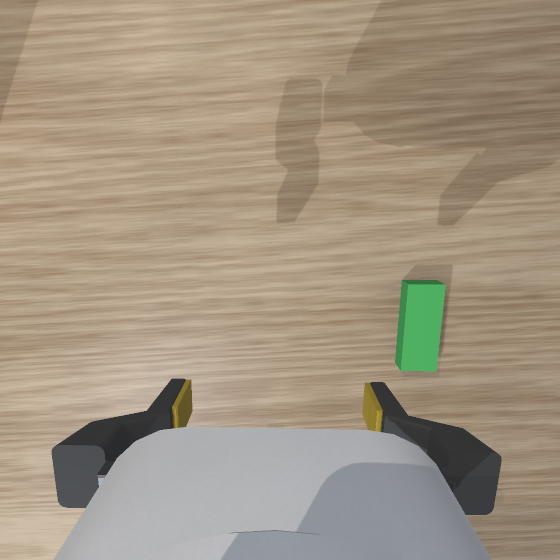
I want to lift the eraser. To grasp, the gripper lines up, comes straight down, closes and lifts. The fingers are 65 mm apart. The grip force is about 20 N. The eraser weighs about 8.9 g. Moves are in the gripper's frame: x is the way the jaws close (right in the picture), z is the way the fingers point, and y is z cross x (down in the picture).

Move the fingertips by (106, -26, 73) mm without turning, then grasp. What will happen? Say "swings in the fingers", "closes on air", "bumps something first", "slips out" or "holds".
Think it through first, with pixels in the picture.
Open fingertips: (412, 287) and (529, 289)
Their height above the table: 5 mm
Way in: a finger hits the eraser at (416, 284).
Answer: bumps something first

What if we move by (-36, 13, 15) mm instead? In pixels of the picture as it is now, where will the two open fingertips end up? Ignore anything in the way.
(116, 404) and (269, 406)

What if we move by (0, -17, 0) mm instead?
(190, 353) and (366, 356)
